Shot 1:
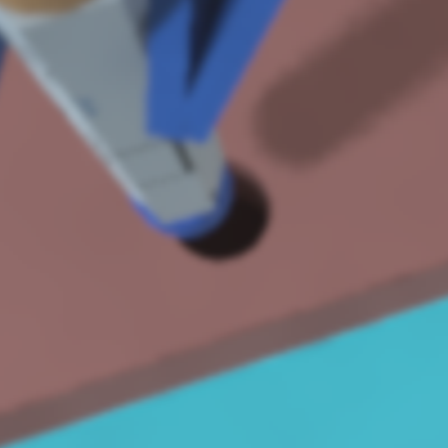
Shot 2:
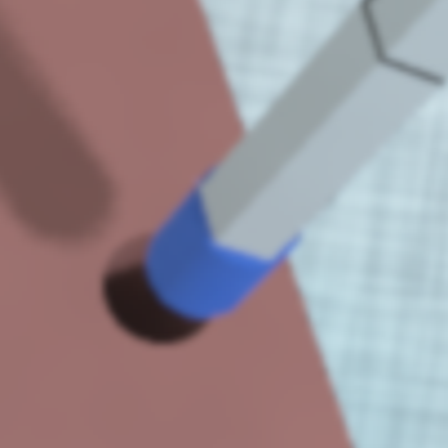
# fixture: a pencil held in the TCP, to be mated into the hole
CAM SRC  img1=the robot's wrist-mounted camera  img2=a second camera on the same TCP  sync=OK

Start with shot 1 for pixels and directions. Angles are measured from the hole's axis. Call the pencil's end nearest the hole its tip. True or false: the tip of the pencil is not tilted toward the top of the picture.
False
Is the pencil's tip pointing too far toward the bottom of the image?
No
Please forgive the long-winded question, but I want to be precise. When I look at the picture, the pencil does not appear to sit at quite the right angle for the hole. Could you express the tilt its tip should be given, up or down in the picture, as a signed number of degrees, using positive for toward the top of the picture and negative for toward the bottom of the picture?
-2°
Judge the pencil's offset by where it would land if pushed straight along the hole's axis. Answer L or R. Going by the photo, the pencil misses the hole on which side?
L
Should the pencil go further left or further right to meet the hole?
right
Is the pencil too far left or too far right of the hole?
left
